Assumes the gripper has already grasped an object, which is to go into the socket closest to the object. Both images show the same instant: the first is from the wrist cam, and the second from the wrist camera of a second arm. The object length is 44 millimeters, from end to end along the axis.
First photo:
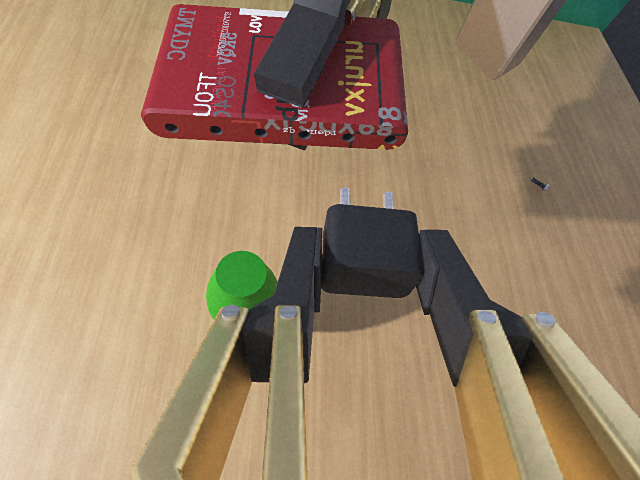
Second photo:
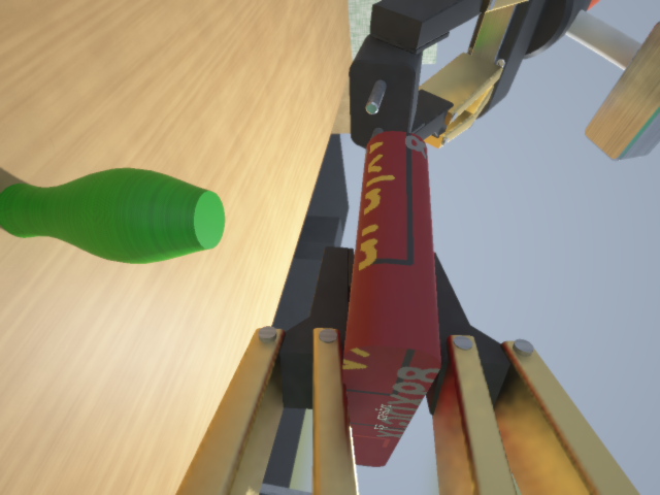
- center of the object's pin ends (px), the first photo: (366, 191)
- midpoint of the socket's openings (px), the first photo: (369, 138)
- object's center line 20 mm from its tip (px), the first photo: (368, 229)
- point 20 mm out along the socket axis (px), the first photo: (370, 176)
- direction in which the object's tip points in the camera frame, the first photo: [0.02, -0.85, 0.52]
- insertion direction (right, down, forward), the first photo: [0.02, -0.92, 0.39]
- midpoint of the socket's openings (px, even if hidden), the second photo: (389, 175)
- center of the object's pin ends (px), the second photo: (371, 133)
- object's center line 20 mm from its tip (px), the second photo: (381, 106)
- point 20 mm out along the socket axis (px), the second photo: (391, 138)
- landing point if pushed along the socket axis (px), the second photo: (367, 175)
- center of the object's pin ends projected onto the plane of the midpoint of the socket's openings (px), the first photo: (365, 149)
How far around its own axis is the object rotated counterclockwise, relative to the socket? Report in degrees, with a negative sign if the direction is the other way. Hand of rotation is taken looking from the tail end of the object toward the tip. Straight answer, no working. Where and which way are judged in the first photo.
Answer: -3
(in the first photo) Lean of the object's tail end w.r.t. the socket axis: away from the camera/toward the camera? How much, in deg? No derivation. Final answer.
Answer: 8° toward
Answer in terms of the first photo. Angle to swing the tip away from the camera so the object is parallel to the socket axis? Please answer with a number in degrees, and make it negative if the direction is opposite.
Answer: -8
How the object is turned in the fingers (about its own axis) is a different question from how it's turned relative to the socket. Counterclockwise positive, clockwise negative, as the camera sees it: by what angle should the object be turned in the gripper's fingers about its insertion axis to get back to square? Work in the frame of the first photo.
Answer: 7°
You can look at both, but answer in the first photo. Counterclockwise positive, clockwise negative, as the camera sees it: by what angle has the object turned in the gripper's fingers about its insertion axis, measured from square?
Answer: -7°
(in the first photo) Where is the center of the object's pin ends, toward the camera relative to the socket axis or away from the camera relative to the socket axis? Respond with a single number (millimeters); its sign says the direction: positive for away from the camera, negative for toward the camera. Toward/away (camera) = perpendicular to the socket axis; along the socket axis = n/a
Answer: 6.9
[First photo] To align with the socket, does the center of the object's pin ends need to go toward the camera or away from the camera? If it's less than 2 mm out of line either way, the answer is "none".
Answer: toward
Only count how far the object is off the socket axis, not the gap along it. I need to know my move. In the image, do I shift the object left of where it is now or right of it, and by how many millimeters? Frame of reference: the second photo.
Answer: Right of it, 7.2 mm
